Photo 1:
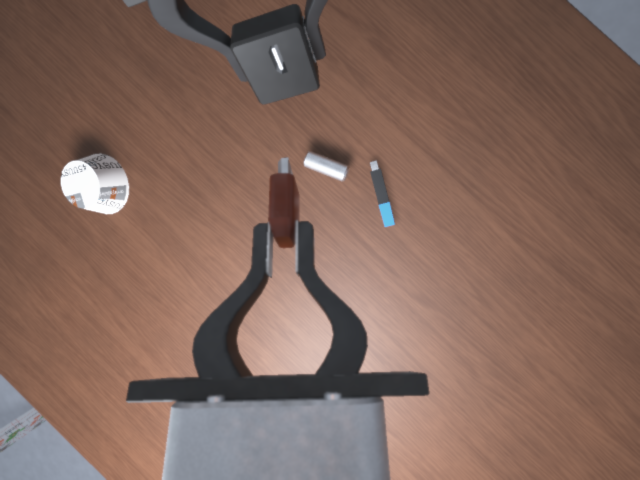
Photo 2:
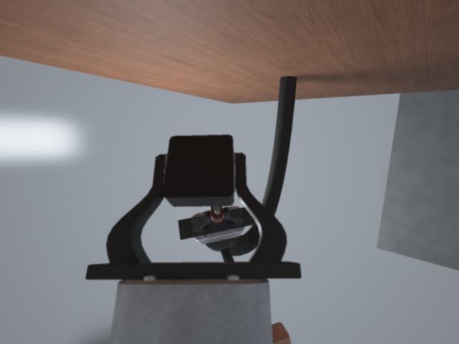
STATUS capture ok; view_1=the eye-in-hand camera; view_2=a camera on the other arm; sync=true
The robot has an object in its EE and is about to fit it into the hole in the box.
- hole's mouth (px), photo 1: (277, 60)
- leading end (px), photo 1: (285, 167)
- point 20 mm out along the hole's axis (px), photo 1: (278, 88)
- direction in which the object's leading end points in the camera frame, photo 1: [-0.03, -0.93, 0.36]
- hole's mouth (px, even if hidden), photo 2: (206, 184)
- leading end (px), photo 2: (216, 204)
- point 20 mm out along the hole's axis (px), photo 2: (210, 196)
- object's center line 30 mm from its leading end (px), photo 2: (216, 211)
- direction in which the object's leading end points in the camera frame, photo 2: [0.04, -0.37, -0.93]
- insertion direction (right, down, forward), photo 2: [-0.03, -0.43, -0.90]
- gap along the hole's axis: 59.3 mm
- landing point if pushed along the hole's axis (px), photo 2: (206, 172)
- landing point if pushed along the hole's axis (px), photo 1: (283, 74)
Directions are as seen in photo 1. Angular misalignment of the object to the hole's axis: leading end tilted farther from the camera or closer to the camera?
closer
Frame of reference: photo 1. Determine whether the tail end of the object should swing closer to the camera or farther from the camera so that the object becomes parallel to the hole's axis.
closer
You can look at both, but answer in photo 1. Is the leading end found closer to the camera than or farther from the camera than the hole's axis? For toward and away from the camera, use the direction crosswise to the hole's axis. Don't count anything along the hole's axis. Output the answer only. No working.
farther
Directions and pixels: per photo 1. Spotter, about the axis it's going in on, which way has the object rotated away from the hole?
Clockwise
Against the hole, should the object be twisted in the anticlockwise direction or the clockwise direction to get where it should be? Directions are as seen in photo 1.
anticlockwise
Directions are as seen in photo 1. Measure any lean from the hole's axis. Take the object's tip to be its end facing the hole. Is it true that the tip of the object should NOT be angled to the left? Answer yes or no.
no
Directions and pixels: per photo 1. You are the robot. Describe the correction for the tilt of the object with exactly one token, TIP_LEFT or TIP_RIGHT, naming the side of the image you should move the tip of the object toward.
TIP_LEFT
